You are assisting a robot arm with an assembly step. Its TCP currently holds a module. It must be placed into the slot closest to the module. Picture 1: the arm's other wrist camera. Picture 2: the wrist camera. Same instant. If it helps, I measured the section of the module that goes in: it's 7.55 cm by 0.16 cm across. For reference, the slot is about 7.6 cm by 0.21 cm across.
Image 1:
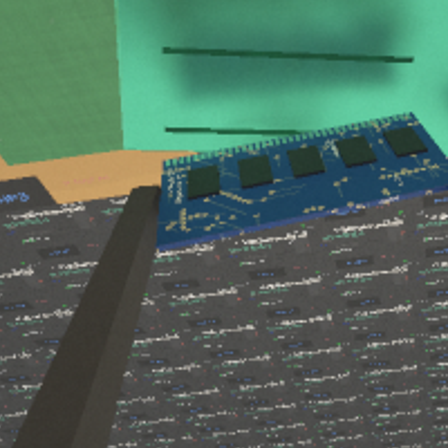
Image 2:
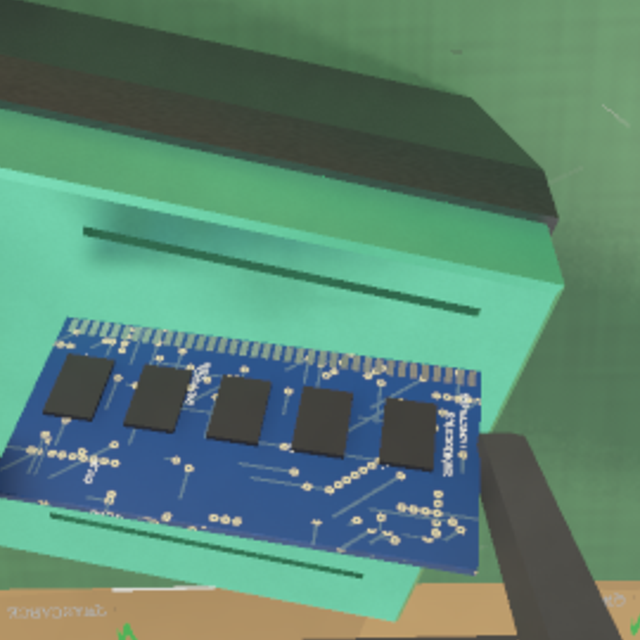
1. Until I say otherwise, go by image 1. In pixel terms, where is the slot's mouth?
(285, 132)
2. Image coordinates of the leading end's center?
(290, 137)
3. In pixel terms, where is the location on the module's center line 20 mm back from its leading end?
(302, 172)
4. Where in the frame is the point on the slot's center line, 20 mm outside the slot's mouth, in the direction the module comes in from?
(288, 170)
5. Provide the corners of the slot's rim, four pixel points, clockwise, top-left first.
(168, 127), (397, 133), (396, 138), (168, 132)
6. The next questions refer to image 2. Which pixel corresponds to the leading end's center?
(267, 345)
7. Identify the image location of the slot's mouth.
(282, 272)
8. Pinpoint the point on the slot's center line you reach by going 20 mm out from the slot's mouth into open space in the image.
(276, 341)
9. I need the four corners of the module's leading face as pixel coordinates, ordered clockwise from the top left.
(75, 317), (471, 369), (470, 375), (76, 323)
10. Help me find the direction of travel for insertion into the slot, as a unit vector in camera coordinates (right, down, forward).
[0.09, -0.59, 0.81]
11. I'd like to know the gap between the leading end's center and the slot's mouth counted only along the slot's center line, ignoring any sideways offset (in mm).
13.2
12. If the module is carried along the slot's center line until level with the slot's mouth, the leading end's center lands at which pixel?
(271, 300)
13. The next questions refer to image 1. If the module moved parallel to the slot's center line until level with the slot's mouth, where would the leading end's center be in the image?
(288, 114)
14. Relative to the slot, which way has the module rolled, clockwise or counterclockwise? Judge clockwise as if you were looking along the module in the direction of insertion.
Counterclockwise
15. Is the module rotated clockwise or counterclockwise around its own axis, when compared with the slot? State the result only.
Counterclockwise
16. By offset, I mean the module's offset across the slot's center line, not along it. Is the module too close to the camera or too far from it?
Too close
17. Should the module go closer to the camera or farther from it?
Farther
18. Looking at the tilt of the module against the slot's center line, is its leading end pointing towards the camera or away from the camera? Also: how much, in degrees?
5.3° away
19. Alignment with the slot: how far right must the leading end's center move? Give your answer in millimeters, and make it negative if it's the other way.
-1.6
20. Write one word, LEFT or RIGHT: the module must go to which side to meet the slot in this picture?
LEFT
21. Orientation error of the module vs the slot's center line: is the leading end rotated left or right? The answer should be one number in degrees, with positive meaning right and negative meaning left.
-6.0
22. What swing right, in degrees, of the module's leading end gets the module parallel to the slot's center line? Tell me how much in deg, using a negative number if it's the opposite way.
6.0
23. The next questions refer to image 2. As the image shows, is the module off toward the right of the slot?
No
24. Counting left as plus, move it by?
-1.6 mm
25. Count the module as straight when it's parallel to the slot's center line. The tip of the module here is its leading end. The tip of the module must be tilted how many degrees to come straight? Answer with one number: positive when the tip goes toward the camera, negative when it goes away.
-5.3°
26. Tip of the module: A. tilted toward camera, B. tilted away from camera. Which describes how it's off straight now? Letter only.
A
